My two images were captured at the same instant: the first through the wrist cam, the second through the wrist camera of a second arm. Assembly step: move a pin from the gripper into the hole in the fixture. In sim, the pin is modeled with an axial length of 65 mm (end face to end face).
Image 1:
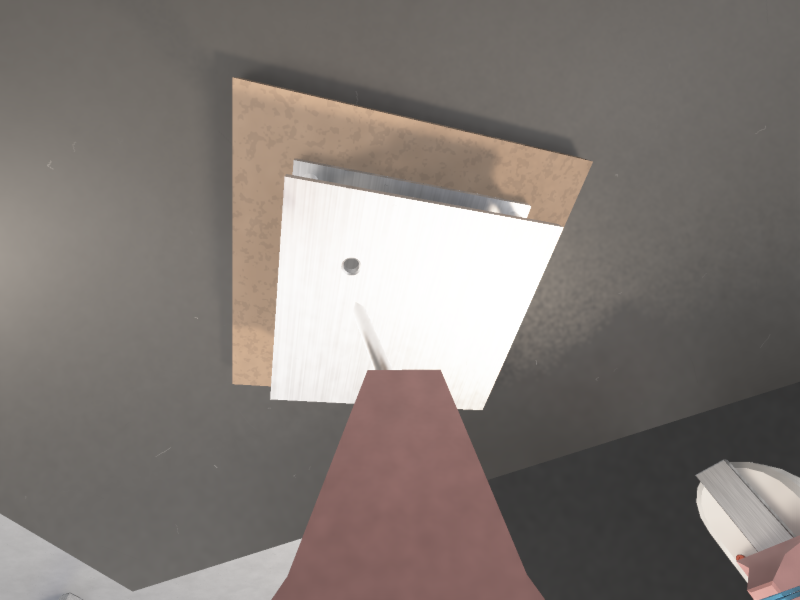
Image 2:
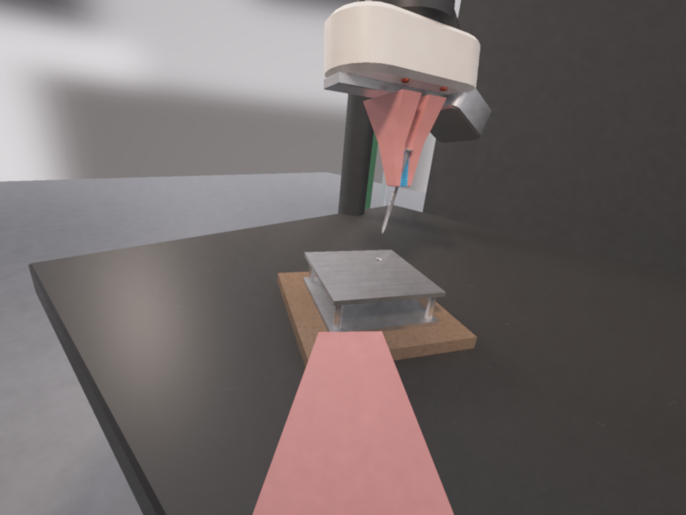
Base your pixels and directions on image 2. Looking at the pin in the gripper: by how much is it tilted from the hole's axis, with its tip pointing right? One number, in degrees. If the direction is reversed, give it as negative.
-9
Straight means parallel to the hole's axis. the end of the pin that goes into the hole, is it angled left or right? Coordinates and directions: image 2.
left
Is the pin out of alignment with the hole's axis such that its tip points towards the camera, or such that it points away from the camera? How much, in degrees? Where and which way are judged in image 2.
Away, 3 degrees
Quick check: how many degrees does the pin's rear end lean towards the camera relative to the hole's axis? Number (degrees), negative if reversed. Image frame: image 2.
3
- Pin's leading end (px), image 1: (355, 302)
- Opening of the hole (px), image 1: (351, 266)
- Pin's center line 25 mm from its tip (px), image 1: (379, 359)
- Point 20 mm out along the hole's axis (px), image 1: (353, 300)
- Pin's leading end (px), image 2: (382, 233)
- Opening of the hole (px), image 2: (377, 259)
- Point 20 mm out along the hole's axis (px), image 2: (380, 235)
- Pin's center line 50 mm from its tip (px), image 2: (401, 170)
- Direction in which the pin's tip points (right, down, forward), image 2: [-0.23, 0.87, 0.43]
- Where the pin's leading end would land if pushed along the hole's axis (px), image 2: (378, 259)
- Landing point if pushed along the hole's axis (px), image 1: (352, 264)
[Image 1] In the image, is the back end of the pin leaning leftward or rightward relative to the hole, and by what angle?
Rightward, 8°
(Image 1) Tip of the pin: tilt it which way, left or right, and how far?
8° to the right
